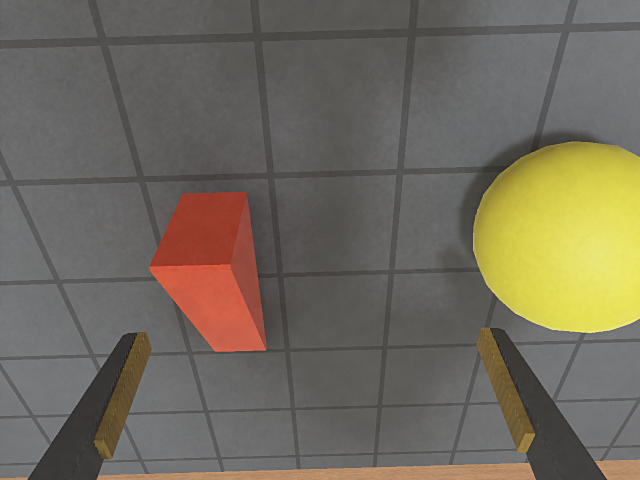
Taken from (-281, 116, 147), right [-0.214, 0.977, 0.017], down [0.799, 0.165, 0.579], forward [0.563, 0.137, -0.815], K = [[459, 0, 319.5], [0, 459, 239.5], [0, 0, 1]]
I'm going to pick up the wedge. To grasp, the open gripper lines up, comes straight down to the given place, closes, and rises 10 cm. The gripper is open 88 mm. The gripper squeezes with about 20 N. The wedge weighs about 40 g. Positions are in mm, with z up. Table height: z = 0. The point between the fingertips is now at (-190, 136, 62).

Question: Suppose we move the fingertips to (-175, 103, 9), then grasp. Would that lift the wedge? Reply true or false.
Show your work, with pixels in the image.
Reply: Open fingertips: (96, 246) and (336, 244)
Their height above the table: 9 mm
Way in: clear.
The fingers overlap it by 27 mm from their tips.
Width at the pads: 23 mm
Once gripped, the pads press on it head-on.
Weight: about 40 g
Center of mass: (220, 279), 12 mm horizontally from the middle of where it's gripped
The pads can hold that.
Answer: true

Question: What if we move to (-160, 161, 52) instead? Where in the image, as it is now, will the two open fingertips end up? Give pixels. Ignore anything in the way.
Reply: (235, 389) and (502, 385)

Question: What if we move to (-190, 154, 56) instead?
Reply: (221, 332) and (530, 328)
